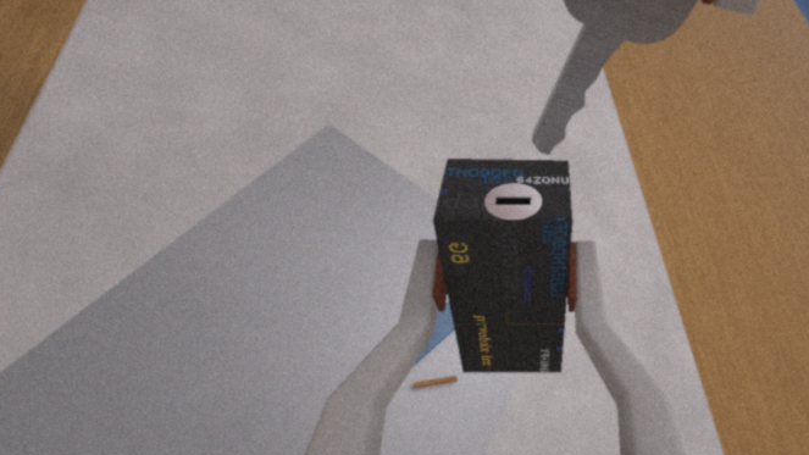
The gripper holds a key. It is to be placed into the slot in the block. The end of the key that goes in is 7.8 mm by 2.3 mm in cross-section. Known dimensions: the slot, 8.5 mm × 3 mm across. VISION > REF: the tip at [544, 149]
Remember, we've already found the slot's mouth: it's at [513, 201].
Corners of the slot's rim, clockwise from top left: [496, 196], [531, 197], [530, 205], [495, 204]
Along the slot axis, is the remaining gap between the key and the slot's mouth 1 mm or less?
No
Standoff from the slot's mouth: 14 mm
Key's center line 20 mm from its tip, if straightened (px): [546, 62]
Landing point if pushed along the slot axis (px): [543, 198]
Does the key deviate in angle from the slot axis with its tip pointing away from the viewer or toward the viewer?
Away
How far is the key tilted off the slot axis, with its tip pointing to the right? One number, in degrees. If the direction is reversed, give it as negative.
-17.2
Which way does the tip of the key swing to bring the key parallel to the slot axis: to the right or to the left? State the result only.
Right
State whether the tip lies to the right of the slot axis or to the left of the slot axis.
Right
